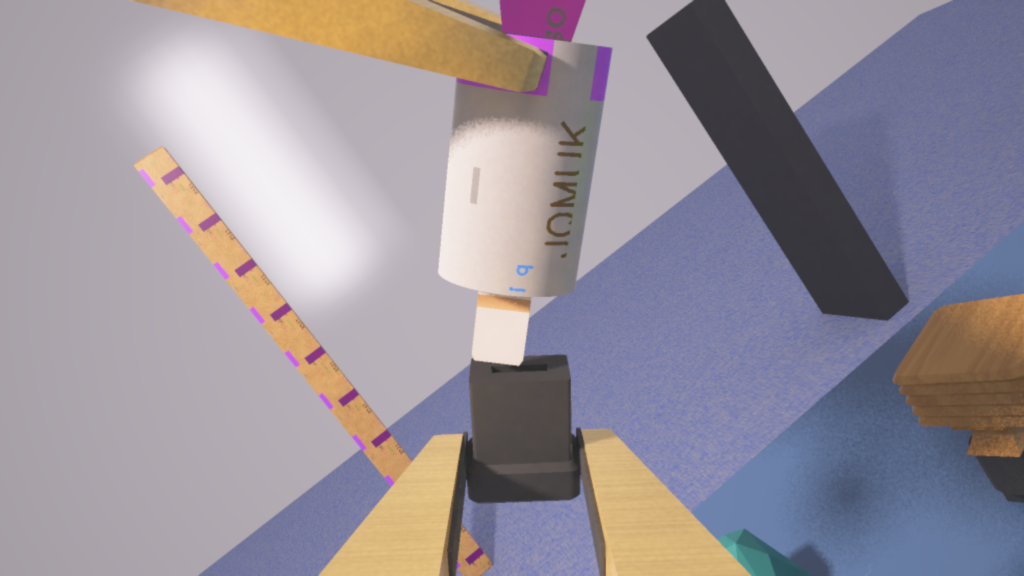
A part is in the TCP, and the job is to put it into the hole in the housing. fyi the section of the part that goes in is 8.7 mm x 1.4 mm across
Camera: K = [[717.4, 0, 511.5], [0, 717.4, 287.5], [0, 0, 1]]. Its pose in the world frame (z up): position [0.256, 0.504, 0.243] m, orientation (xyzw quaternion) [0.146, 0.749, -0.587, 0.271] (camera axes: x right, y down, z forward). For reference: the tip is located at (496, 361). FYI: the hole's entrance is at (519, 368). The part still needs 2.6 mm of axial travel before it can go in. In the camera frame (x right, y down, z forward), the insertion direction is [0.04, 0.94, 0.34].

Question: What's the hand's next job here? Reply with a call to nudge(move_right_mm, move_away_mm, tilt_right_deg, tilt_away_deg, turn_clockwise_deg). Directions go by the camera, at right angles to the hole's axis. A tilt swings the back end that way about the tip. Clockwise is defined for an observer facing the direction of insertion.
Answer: nudge(3.8, 2.1, -9, -1, -2)
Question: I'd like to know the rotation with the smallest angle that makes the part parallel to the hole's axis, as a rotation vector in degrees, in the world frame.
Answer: [-1, 9, -2]
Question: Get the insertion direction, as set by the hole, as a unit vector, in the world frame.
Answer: [0.55, -0.08, -0.83]
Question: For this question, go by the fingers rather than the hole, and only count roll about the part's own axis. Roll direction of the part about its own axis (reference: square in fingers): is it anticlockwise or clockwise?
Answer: Anticlockwise
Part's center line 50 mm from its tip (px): (534, 56)
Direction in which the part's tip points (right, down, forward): [-0.12, 0.94, 0.32]
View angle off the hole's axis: 63°
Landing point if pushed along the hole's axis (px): (497, 375)
